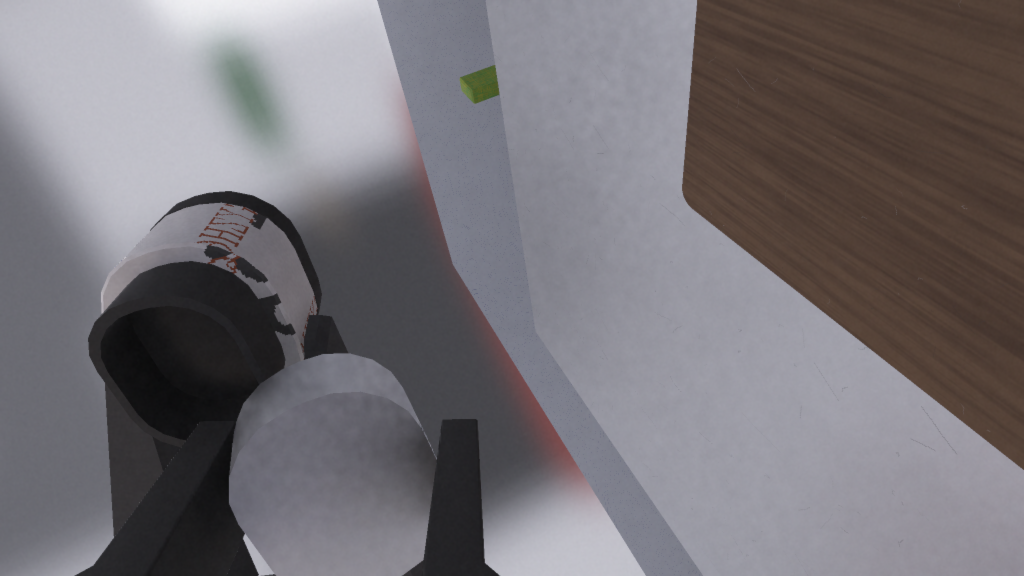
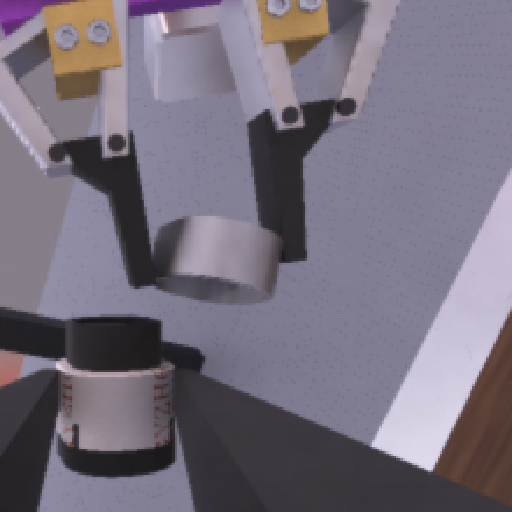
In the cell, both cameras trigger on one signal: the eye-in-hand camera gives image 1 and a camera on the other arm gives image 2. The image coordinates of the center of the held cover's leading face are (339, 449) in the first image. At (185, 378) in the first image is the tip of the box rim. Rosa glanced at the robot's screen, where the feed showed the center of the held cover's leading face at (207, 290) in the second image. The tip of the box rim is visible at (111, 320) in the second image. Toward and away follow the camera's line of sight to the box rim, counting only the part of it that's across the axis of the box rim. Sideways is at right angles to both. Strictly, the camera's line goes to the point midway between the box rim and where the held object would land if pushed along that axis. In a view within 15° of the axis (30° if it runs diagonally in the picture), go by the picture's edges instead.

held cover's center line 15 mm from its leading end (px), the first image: (348, 499)
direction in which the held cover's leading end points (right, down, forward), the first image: [-0.37, -0.29, 0.88]
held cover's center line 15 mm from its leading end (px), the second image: (217, 238)
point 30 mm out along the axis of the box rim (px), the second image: (109, 217)
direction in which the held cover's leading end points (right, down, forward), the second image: [-0.20, 0.98, -0.10]
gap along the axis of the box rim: 8.6 mm
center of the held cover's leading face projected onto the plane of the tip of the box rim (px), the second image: (207, 321)
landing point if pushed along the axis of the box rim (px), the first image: (343, 417)
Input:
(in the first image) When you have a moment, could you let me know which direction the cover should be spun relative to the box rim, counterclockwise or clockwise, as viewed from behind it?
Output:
Clockwise
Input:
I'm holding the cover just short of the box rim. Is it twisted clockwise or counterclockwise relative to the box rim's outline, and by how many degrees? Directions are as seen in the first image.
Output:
Counterclockwise, 5 degrees.
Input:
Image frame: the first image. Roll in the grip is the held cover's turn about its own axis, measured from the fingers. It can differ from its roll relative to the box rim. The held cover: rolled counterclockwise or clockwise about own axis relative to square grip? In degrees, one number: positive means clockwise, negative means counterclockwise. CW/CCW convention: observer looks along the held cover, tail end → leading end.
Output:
-19
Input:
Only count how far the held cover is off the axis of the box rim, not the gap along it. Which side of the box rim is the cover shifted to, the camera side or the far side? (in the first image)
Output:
The far side, 1.0 mm.
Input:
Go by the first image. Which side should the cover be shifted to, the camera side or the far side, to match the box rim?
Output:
The camera side, 1.0 mm.
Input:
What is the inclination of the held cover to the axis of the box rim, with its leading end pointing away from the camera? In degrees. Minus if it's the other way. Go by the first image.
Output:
+15
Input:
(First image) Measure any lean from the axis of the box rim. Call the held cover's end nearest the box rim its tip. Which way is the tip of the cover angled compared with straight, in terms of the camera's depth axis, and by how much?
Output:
Away from the camera, 15°
